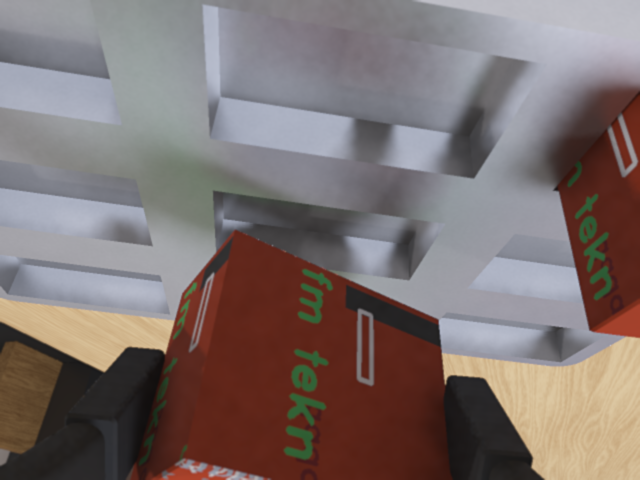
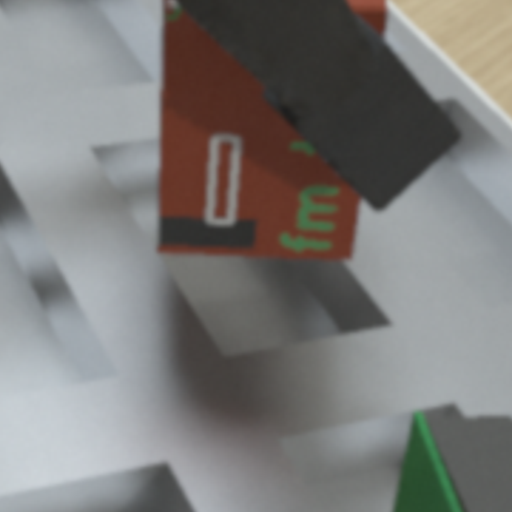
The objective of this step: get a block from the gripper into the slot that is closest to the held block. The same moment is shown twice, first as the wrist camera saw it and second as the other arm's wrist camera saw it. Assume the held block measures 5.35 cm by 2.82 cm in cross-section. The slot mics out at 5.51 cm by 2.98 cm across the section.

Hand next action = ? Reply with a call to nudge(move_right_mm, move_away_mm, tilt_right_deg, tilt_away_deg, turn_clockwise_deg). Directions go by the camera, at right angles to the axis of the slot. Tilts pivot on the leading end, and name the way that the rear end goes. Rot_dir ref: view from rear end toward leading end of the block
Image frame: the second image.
nudge(0.6, 2.1, 6, 5, -24)
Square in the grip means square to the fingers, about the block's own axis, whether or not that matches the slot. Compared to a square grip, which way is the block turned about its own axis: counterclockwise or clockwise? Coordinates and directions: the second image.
clockwise
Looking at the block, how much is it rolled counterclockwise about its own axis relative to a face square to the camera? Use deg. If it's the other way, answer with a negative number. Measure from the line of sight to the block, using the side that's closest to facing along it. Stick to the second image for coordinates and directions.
5
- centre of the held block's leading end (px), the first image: (311, 304)
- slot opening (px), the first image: (321, 240)
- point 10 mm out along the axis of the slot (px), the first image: (319, 274)
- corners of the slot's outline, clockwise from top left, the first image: (212, 190), (445, 223), (409, 280), (216, 254)
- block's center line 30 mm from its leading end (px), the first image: (300, 433)
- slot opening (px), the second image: (232, 230)
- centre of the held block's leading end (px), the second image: (247, 144)
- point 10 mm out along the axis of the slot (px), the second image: (242, 183)
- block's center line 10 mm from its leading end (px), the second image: (251, 94)
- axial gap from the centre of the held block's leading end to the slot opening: 19 mm
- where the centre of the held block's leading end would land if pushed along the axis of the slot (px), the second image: (226, 237)
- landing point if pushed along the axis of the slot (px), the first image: (317, 236)
